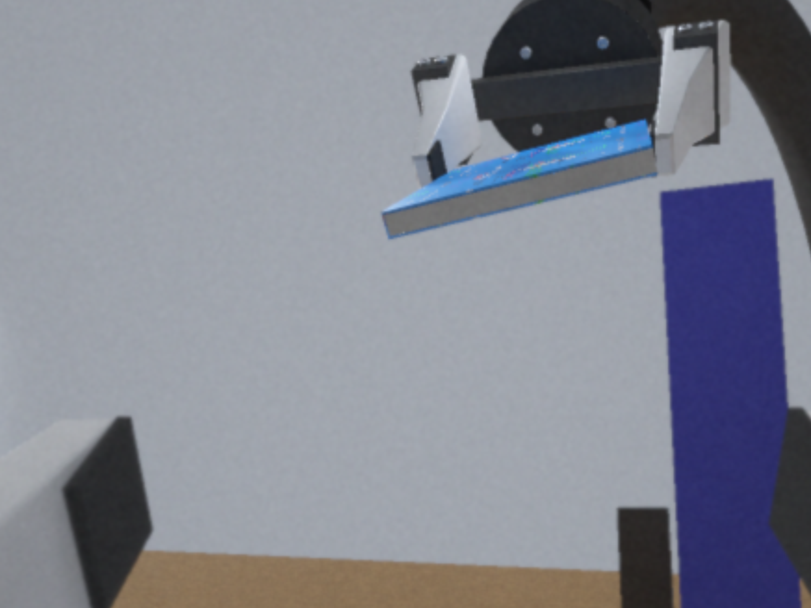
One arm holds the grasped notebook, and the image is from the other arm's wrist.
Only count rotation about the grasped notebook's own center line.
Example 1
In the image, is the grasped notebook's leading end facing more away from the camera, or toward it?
Toward
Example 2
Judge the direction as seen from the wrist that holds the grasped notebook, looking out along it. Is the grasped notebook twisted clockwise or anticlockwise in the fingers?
Clockwise
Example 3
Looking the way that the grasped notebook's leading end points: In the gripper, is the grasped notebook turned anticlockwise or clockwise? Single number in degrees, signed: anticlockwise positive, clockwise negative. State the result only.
-9
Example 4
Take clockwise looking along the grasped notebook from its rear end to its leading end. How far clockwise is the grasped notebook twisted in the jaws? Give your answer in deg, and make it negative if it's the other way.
9
